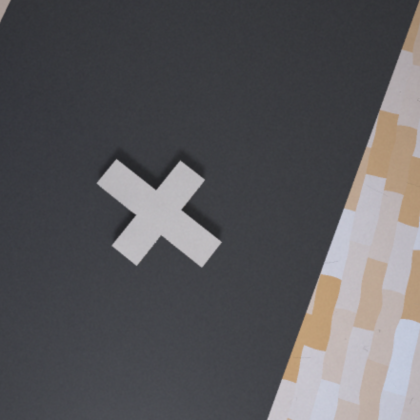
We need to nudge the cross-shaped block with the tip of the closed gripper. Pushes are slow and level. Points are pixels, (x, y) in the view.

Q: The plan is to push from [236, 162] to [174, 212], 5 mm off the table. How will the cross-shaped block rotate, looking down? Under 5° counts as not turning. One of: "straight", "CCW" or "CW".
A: straight
